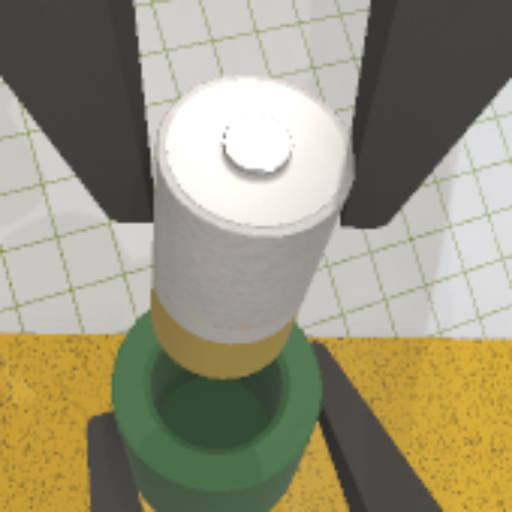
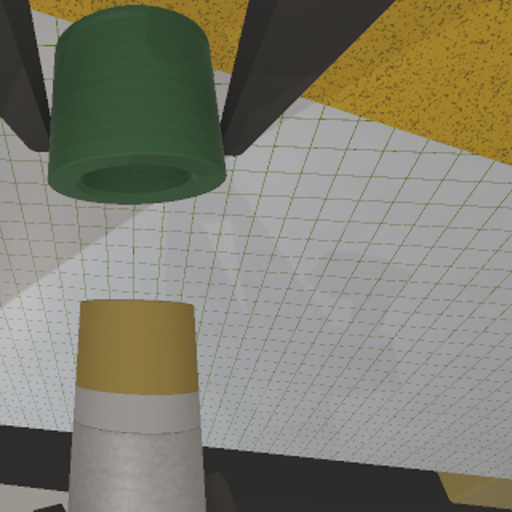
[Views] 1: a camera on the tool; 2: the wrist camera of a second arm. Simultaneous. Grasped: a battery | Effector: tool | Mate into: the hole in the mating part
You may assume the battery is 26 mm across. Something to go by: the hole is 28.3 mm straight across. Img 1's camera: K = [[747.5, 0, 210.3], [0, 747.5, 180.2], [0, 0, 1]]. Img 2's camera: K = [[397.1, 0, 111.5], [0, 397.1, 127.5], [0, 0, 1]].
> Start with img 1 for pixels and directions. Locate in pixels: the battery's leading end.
(221, 310)
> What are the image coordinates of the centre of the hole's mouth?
(216, 379)
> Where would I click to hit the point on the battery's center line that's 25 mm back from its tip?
(236, 243)
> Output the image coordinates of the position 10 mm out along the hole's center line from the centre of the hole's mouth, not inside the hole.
(218, 360)
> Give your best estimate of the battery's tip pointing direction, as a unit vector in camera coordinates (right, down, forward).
[-0.08, 0.56, 0.82]
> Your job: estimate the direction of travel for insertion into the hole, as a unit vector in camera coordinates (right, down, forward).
[-0.02, 0.59, 0.81]
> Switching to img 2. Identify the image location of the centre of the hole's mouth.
(136, 184)
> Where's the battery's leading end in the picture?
(136, 302)
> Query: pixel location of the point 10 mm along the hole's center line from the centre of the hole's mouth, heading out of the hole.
(137, 224)
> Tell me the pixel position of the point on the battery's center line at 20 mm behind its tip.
(136, 407)
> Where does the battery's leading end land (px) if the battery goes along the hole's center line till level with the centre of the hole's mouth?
(132, 186)
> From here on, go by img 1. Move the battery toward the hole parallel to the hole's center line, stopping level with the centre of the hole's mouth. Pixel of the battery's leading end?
(216, 368)
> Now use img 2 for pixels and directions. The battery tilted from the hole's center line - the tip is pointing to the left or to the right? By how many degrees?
2° right
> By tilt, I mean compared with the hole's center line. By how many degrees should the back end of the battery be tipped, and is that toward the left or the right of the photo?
2°, toward the right.
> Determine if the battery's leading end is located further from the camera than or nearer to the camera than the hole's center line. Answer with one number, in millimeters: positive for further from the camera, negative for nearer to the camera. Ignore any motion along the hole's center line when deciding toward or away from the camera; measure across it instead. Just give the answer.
2.2
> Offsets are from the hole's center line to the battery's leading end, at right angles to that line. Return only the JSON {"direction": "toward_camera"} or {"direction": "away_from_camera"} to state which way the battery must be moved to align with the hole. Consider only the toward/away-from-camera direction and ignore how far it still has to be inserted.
{"direction": "toward_camera"}
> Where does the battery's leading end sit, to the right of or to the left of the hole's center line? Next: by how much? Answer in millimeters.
0.9 mm left
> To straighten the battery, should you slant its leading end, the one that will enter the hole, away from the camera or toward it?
toward
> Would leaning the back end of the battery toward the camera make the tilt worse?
Yes
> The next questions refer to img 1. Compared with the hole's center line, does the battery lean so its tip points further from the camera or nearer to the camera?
further
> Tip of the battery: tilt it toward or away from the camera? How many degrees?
Toward, 2°
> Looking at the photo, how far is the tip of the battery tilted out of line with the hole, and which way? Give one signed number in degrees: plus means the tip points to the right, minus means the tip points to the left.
-3°
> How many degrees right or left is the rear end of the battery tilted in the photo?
3° right.
